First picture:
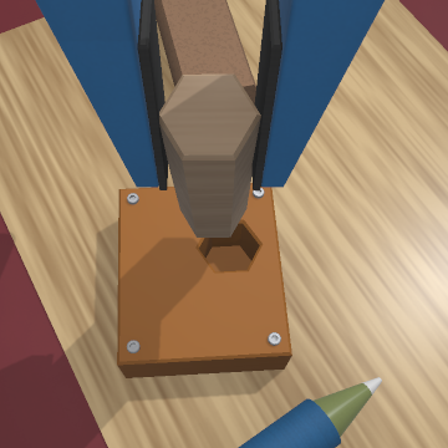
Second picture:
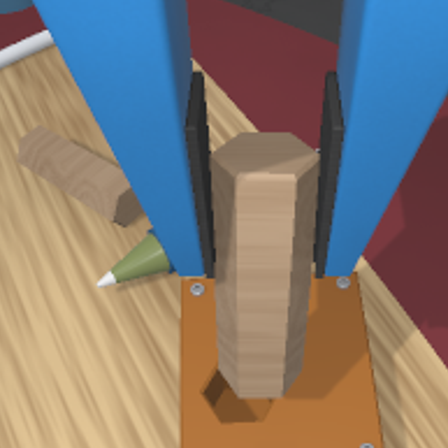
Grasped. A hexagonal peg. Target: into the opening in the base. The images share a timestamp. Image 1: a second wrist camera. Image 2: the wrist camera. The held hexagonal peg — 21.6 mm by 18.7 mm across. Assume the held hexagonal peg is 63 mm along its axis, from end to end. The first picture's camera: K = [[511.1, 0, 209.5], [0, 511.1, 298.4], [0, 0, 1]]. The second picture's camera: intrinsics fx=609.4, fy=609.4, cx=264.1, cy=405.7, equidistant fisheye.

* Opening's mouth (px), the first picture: [229, 245]
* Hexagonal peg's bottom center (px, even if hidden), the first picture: [213, 210]
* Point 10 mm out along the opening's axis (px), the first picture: [230, 232]
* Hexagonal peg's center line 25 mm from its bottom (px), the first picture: [212, 182]
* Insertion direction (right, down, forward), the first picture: [0.00, 0.37, 0.93]
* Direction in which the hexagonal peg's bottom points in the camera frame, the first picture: [0.02, 0.13, 0.99]
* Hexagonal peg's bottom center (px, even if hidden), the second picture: [260, 372]
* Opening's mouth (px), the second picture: [240, 389]
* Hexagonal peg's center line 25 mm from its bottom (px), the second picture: [262, 300]
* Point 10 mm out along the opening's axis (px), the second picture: [239, 373]
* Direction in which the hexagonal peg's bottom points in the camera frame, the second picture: [-0.02, 0.62, 0.79]
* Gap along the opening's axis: 18 mm
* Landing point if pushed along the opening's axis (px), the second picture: [260, 400]
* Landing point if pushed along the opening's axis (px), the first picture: [213, 236]

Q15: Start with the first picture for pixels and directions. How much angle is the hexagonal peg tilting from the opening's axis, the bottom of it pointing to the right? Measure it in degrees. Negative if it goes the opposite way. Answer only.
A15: 1

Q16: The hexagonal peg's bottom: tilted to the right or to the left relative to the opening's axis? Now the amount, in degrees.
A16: Right, 1°

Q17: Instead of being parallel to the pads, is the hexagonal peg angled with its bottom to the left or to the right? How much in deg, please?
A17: Right, 1°

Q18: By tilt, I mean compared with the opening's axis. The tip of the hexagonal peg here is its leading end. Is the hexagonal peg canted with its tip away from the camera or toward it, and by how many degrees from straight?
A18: Tip away from the camera, 14°

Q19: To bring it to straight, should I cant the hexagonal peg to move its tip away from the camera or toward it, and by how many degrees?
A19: Tip toward the camera, 14°

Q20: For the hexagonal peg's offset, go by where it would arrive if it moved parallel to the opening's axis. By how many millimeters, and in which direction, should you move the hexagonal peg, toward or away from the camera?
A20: 3 mm toward the camera

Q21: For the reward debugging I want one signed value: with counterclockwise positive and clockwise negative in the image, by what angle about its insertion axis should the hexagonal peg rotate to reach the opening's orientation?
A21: 3°
